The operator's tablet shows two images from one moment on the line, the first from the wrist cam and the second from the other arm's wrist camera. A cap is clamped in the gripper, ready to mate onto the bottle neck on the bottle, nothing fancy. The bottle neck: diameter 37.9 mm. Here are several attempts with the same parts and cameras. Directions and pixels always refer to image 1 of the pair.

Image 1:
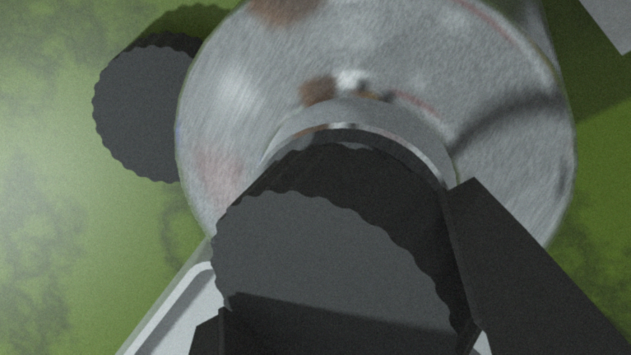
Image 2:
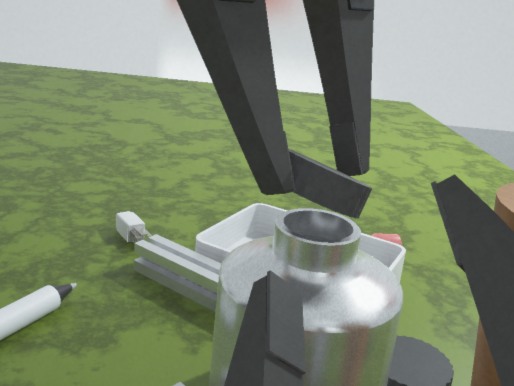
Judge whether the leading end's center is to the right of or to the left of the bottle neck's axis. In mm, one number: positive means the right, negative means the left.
4.1
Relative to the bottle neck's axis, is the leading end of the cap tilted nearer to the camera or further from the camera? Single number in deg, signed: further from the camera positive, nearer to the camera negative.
-14
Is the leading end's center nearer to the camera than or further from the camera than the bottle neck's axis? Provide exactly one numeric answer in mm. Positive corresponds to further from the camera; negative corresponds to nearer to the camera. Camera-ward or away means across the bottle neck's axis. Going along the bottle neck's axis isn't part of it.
-1.8
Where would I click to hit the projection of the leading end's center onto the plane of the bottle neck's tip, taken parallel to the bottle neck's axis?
[372, 217]
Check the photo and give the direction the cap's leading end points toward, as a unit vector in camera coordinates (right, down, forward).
[0.56, -0.48, 0.67]

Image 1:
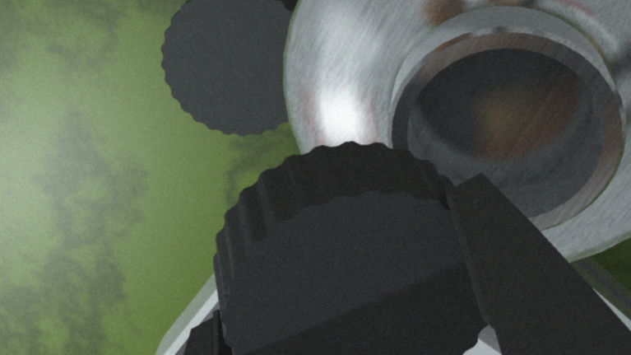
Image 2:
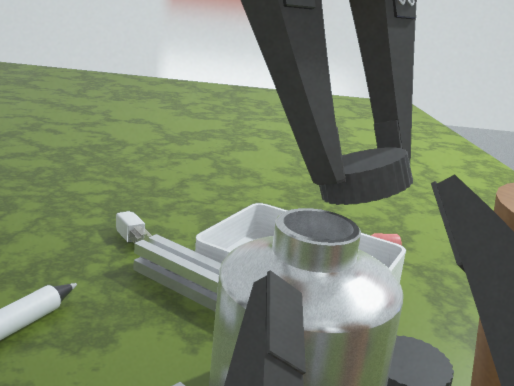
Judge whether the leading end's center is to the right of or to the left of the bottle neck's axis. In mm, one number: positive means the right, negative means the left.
-25.0
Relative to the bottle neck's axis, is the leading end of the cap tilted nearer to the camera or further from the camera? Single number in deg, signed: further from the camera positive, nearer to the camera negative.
-8
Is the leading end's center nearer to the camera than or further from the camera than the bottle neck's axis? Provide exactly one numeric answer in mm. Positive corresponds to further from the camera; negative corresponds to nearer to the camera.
17.6
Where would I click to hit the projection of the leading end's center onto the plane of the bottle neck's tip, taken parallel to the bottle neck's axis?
[348, 218]
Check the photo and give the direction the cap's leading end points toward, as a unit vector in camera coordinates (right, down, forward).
[-0.09, -0.48, 0.87]

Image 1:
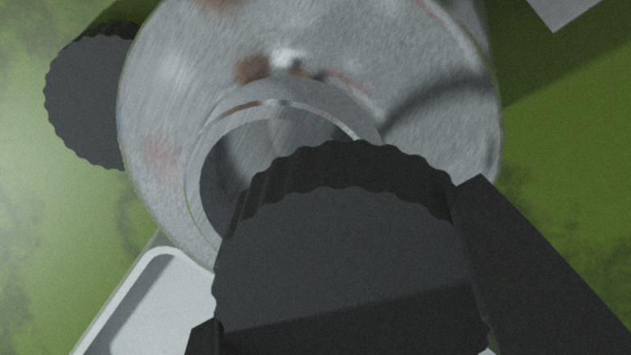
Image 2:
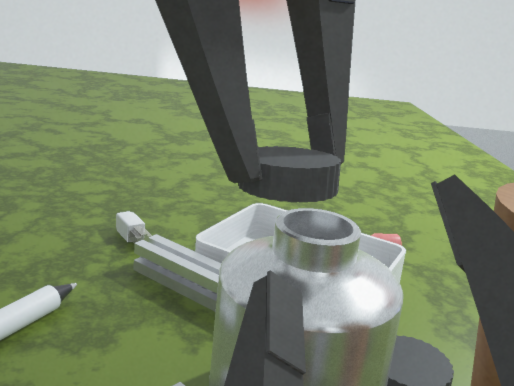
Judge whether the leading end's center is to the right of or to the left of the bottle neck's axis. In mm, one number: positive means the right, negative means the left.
15.2
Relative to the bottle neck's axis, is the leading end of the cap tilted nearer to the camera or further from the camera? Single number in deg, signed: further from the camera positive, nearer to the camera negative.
-4
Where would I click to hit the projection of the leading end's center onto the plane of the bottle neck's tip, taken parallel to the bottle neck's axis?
[361, 208]
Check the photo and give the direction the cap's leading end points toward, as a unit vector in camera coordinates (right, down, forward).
[0.20, -0.46, 0.87]

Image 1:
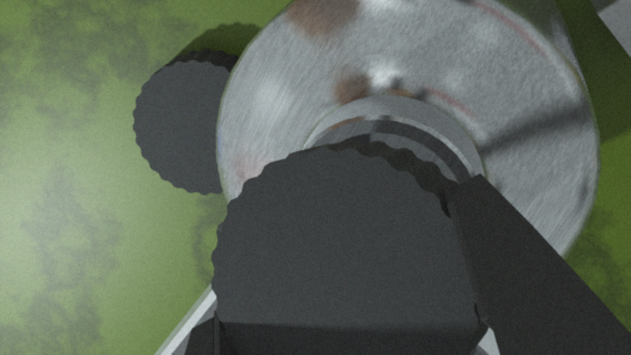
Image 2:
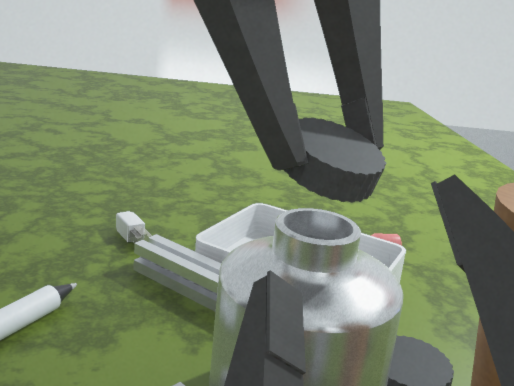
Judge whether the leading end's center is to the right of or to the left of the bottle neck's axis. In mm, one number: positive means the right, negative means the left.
0.1
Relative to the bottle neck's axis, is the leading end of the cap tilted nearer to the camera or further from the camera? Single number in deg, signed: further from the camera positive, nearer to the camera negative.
11
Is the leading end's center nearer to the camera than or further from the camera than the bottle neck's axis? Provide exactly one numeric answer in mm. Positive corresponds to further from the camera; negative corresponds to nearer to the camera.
-0.1
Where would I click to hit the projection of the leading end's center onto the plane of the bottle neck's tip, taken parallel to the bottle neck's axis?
[381, 208]
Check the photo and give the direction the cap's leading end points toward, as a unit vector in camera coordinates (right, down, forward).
[0.48, -0.06, 0.88]
